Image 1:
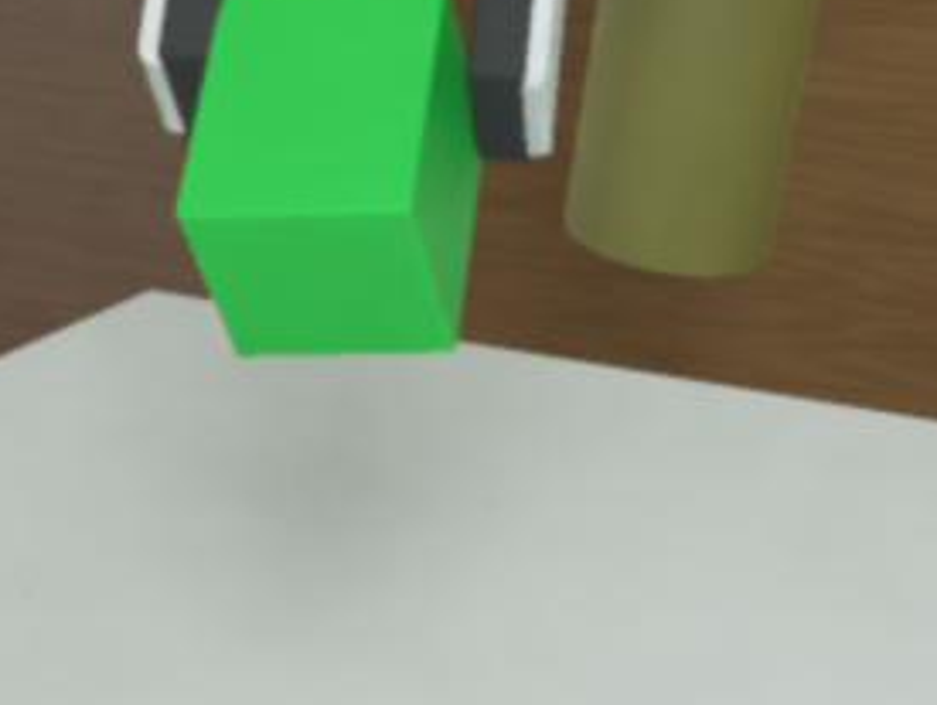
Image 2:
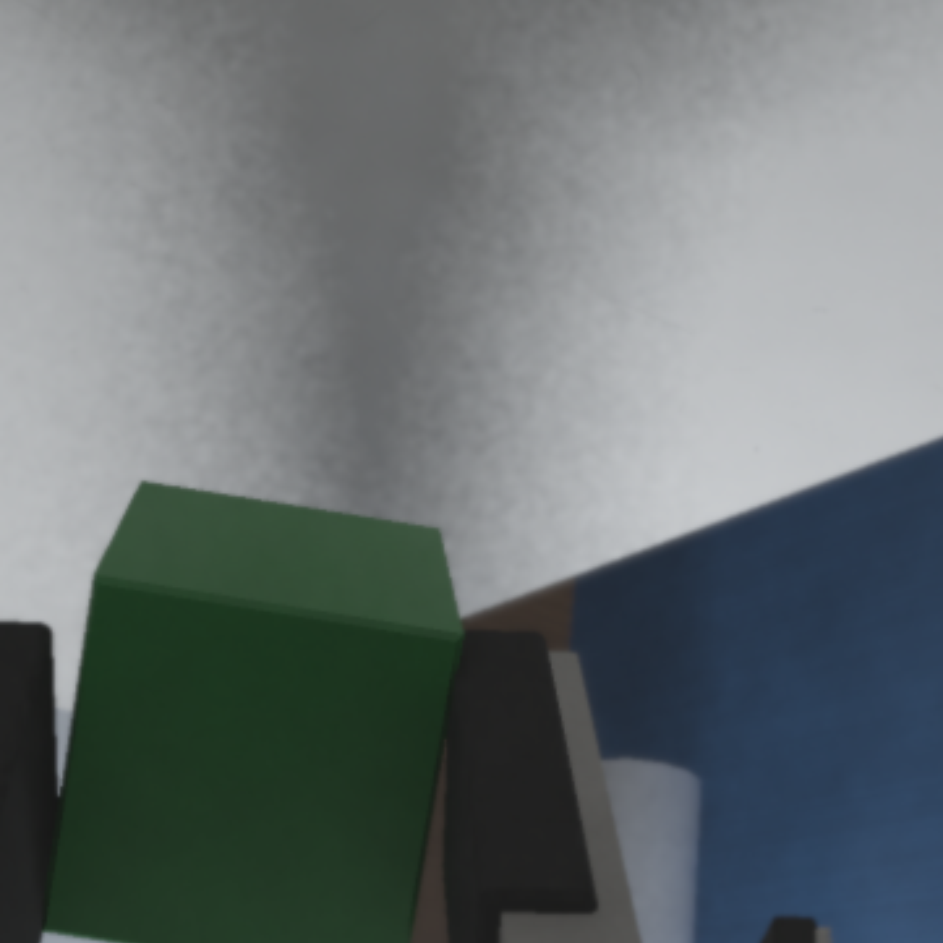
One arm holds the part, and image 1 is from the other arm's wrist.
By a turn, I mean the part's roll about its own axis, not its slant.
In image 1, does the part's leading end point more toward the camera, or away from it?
toward
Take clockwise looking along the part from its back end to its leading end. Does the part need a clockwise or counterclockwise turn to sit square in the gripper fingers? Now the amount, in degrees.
counterclockwise, 8°
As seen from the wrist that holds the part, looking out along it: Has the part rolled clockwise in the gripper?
yes
